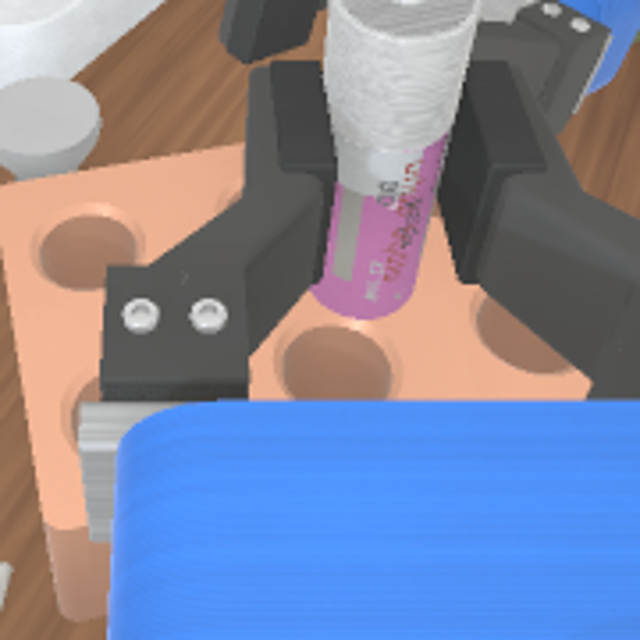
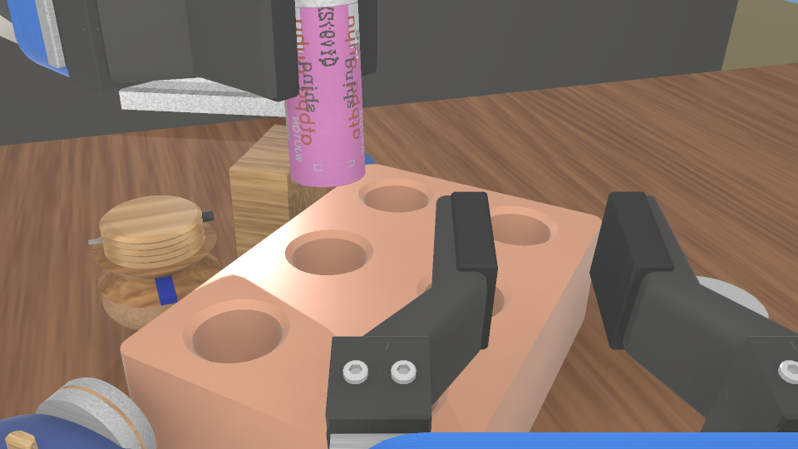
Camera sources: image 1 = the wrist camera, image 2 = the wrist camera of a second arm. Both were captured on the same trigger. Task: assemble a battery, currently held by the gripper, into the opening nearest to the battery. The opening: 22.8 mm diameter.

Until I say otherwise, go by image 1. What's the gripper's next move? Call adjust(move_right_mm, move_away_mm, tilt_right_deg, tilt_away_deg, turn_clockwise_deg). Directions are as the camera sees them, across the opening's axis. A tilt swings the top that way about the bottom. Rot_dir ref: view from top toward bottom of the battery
adjust(-1.0, -2.4, 0, 6, 0)
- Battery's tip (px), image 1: (359, 273)
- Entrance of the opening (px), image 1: (337, 364)
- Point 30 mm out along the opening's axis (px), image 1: (354, 270)
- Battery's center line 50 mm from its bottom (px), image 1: (389, 89)
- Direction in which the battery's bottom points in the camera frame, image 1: [0.03, 0.69, 0.72]
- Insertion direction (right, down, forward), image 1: [0.00, 0.75, 0.66]
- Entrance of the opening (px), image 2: (329, 251)
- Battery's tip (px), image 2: (328, 175)
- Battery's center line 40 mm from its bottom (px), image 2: (318, 30)
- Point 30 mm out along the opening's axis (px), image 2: (327, 160)
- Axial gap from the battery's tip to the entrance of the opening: 26.7 mm
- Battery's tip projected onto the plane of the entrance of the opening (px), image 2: (330, 255)
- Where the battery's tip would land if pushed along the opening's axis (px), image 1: (344, 356)
